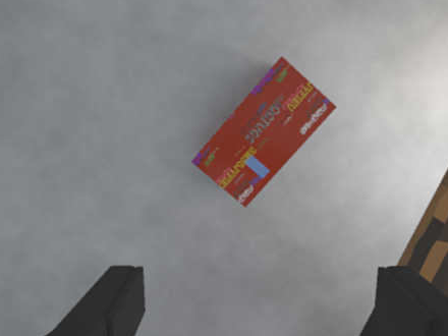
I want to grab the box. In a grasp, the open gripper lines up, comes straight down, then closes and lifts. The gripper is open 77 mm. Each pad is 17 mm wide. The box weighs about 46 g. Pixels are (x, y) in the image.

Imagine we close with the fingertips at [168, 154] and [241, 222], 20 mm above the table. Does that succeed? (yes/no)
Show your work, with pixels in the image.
Way in: clear.
Between the pads: nothing. They close 4 mm to the side of it.
Answer: no
